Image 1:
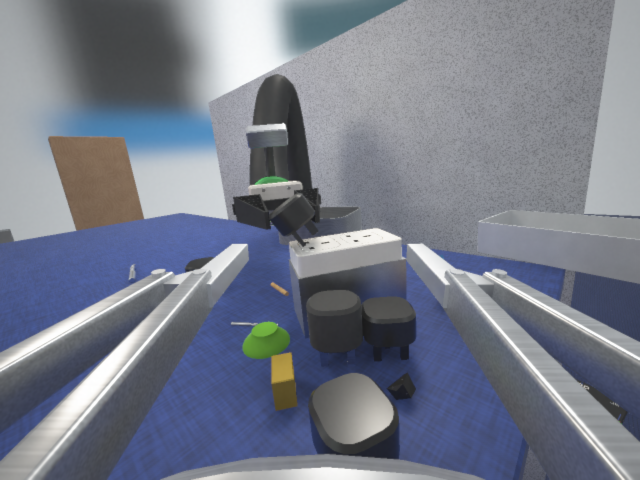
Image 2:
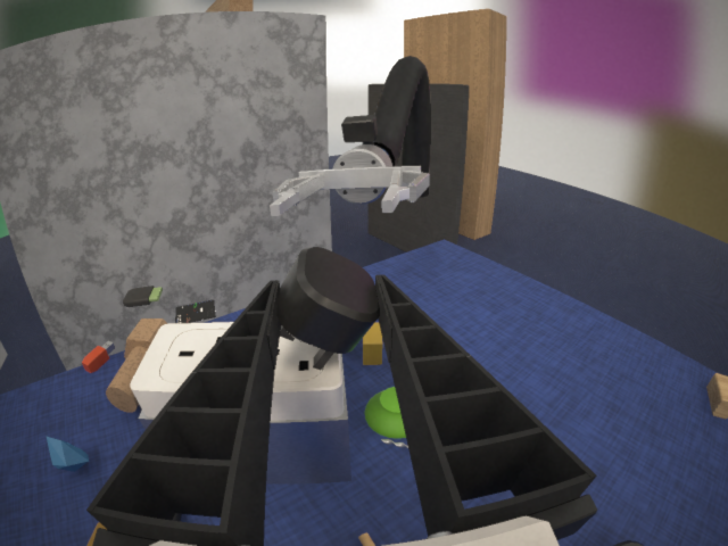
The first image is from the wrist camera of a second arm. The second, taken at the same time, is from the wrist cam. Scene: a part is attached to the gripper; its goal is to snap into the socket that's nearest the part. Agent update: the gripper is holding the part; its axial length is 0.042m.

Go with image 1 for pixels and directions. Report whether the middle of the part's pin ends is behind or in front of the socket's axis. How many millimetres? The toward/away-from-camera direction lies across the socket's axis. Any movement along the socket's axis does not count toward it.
0 mm

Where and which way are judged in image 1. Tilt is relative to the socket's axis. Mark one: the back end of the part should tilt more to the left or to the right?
right

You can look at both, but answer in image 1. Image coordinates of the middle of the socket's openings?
[318, 243]

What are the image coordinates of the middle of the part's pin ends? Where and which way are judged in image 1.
[309, 237]

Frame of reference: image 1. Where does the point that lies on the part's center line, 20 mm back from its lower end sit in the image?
[297, 222]

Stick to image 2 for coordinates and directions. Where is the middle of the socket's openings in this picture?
[285, 351]

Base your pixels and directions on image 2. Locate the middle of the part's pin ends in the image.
[299, 341]

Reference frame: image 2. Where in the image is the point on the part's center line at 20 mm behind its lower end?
[318, 314]

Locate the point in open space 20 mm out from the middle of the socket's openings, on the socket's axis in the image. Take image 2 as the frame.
[280, 319]

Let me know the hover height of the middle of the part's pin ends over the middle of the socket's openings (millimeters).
7

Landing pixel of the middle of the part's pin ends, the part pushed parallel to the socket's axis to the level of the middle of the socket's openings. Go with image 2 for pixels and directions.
[300, 352]

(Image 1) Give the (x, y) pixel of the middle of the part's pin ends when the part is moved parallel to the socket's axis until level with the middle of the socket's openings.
[310, 244]

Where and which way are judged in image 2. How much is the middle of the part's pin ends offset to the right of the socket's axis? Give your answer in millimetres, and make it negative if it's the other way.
8

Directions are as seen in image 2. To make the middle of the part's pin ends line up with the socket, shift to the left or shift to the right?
Left
